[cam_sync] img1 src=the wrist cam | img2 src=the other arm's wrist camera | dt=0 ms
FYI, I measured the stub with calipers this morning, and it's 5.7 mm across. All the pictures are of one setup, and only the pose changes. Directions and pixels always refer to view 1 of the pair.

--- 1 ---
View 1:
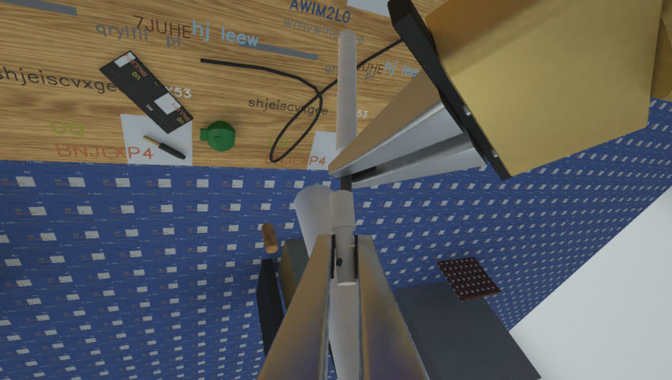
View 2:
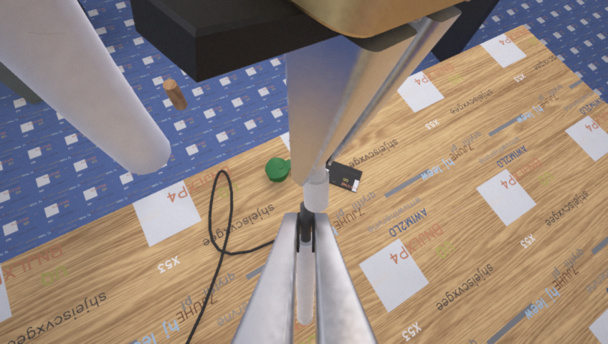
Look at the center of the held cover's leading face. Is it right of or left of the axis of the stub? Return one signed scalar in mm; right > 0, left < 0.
-2.3

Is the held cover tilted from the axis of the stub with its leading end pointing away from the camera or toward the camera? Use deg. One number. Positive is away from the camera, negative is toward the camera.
0
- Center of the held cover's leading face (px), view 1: [341, 194]
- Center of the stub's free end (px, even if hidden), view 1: [345, 195]

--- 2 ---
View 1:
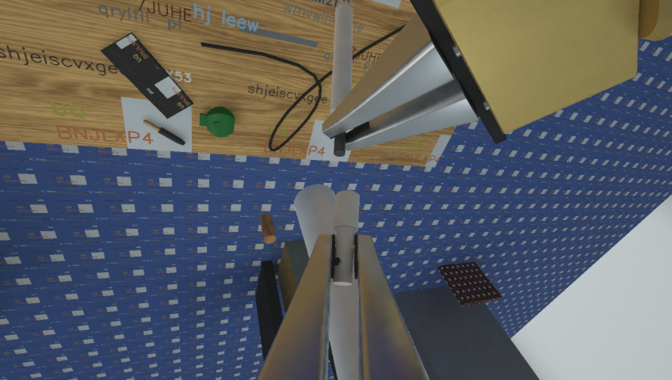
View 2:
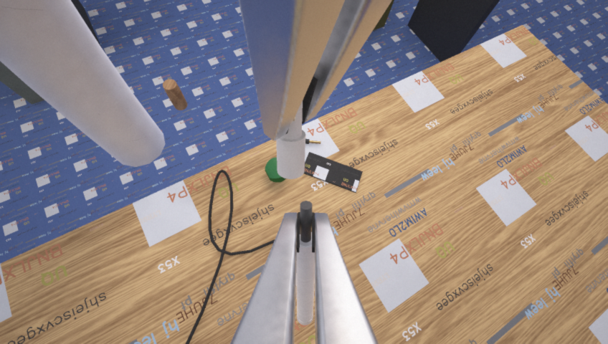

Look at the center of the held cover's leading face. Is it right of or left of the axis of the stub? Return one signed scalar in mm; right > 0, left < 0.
4.6

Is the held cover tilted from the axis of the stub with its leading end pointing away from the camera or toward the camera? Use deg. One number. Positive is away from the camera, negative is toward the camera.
0
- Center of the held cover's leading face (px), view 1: [347, 195]
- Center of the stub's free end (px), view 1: [339, 153]

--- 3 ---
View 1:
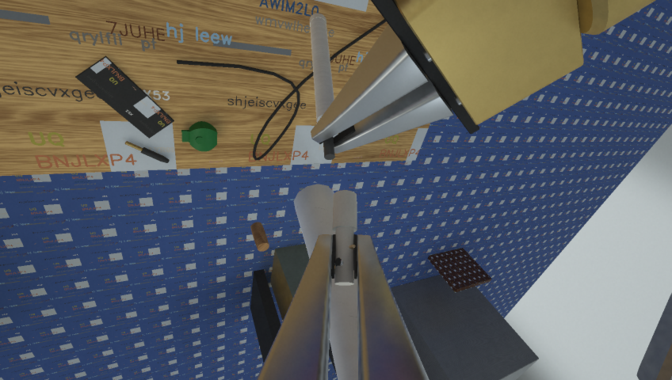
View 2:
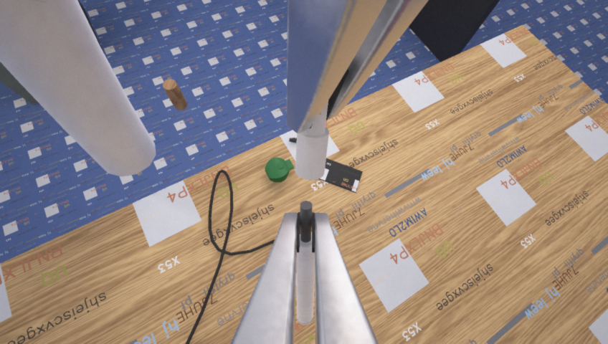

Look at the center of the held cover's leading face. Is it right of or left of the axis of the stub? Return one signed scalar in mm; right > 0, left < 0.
5.8

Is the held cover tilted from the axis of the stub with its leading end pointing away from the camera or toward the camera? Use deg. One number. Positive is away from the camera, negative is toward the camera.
0
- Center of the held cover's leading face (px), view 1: [345, 195]
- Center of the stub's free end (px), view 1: [329, 157]
